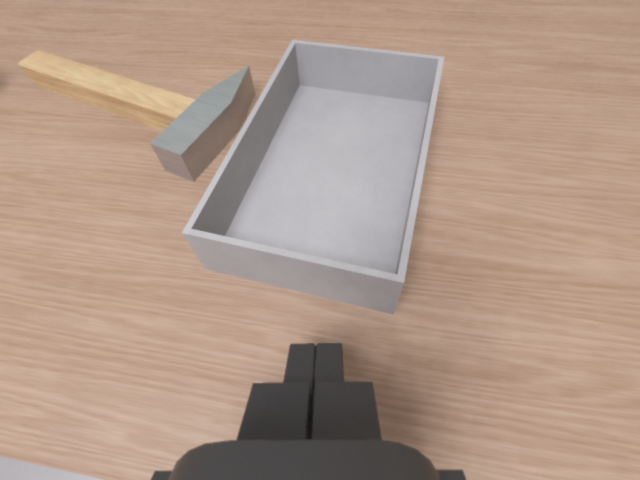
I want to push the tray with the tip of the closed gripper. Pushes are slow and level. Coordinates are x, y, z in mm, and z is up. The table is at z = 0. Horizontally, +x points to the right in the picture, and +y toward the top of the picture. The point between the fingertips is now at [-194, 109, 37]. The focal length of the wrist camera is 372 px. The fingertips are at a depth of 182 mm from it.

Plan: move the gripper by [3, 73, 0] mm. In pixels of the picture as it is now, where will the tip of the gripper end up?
[321, 227]

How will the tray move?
It slides along with almost no turn.
